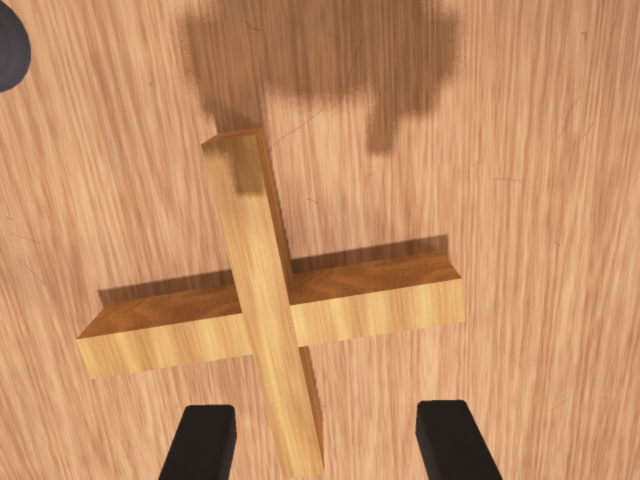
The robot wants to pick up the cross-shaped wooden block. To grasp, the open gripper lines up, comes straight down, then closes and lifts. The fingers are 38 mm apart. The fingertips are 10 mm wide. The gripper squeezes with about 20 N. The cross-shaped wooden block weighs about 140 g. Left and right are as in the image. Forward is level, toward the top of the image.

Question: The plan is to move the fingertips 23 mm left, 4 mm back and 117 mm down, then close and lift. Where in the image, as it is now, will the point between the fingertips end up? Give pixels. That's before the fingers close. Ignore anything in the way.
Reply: (267, 247)

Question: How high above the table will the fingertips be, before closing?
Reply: 16 mm

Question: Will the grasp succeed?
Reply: Yes

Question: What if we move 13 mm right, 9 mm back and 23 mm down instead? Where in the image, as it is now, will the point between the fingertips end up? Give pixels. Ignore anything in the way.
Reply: (372, 384)

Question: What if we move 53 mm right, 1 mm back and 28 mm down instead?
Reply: (515, 347)
